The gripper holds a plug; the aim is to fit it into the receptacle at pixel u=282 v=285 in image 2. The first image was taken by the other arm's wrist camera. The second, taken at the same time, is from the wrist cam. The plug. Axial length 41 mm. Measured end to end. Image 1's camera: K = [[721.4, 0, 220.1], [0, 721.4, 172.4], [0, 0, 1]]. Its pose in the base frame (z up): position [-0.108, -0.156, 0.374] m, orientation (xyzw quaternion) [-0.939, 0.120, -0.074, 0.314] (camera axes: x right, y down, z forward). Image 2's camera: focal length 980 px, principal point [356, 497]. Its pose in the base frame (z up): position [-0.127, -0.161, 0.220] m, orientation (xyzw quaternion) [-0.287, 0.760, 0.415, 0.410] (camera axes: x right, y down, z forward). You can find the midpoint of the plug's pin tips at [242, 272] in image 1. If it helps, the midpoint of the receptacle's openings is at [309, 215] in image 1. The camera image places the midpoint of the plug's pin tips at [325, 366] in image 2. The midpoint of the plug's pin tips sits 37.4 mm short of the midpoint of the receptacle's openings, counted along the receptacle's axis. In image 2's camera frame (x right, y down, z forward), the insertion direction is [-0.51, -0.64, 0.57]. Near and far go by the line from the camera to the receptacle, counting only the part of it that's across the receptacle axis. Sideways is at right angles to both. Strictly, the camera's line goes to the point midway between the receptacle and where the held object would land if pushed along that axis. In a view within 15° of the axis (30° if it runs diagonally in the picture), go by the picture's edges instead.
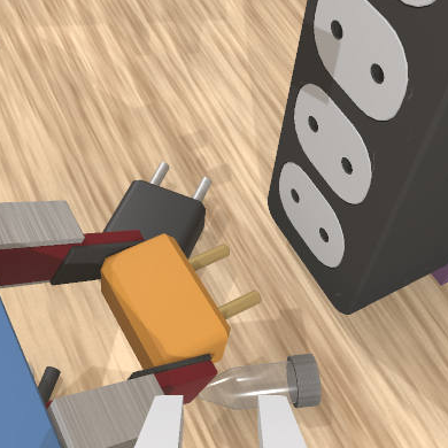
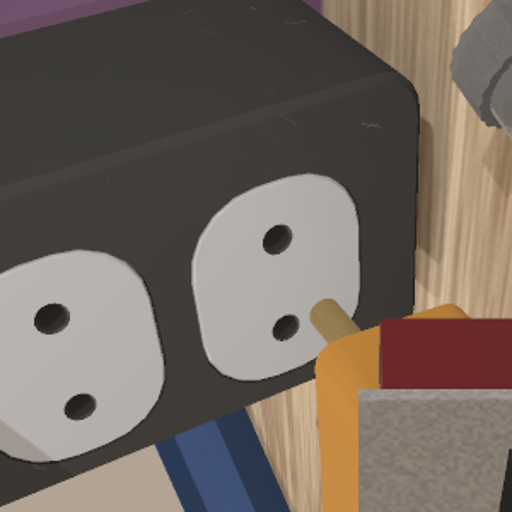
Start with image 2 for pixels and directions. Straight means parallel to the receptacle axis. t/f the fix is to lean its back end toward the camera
false

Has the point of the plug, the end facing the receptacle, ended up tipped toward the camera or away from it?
Away from it

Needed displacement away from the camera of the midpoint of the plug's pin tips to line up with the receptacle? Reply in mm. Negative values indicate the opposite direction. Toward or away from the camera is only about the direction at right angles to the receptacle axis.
18.2

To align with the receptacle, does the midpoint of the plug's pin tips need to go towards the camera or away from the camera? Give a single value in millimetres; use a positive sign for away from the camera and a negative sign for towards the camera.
18.2

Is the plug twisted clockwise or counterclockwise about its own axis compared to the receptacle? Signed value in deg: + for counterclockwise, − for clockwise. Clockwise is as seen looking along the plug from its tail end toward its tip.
-1

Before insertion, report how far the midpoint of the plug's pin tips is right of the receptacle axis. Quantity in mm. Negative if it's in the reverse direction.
-3.3

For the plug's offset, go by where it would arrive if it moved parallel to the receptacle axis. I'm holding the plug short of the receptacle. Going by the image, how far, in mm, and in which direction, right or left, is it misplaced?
3.3 mm, left
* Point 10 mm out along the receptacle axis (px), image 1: [285, 225]
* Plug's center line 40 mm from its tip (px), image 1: [129, 325]
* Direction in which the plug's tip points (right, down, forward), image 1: [0.85, -0.34, 0.40]
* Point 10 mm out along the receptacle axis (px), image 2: [309, 316]
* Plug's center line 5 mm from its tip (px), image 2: [341, 387]
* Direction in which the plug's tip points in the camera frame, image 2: [-0.46, -0.64, 0.61]
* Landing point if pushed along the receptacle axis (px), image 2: [212, 235]
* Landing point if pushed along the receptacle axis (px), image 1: [338, 227]
